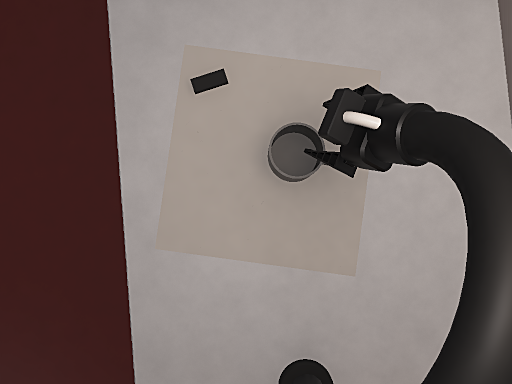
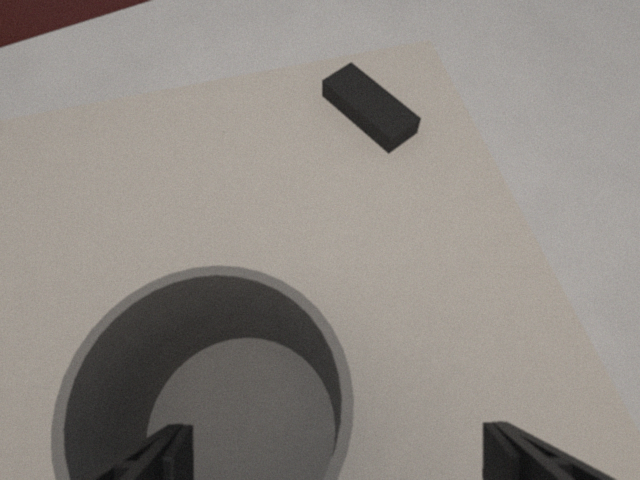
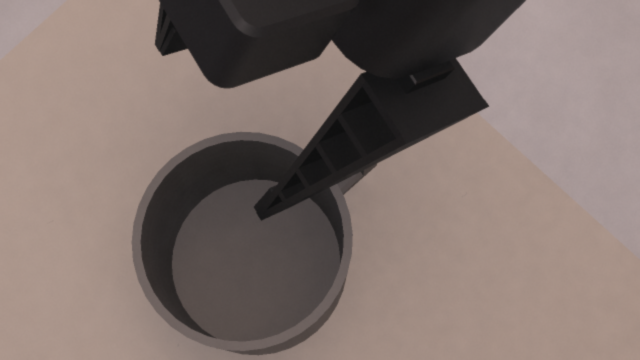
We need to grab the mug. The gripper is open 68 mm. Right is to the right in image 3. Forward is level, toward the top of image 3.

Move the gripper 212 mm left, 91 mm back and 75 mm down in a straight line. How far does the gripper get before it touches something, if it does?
About 61 mm
